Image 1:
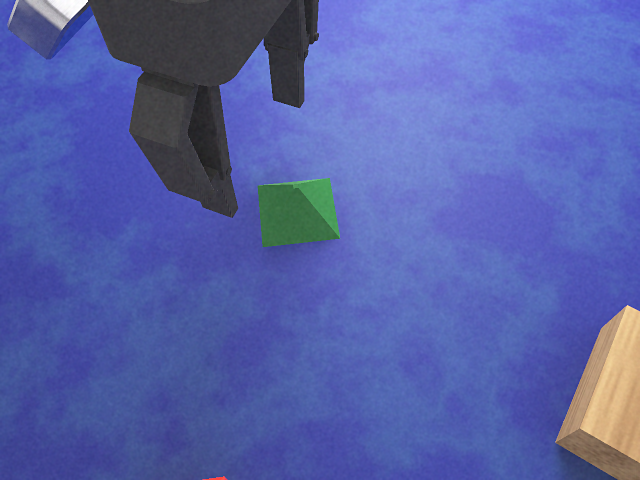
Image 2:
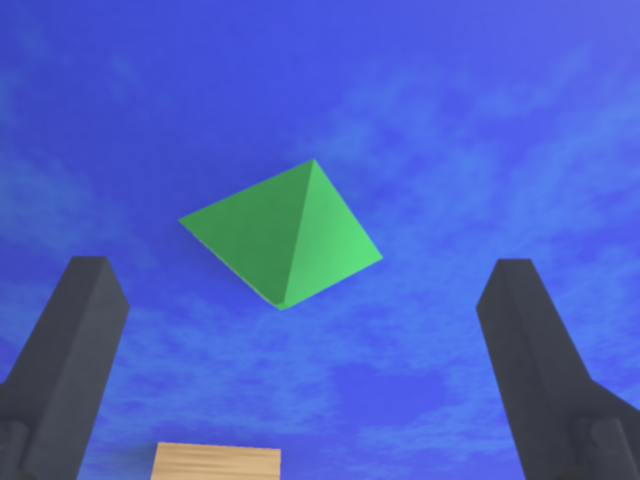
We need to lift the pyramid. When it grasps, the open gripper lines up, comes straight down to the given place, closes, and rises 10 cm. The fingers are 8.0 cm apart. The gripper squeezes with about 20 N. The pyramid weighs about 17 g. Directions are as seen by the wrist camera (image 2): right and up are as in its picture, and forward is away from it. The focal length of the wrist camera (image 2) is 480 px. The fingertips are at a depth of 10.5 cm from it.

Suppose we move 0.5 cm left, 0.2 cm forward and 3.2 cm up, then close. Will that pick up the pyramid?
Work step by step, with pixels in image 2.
Open fingertips: (100, 138) and (459, 143)
Their height above the table: 1.3 cm
Way in: clear.
Between the pads: nothing. They close 2.1 cm to the side of it.
Answer: No

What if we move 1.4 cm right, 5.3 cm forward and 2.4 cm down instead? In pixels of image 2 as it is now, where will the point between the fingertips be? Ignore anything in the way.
(353, 343)

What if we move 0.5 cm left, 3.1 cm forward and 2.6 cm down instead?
(290, 366)
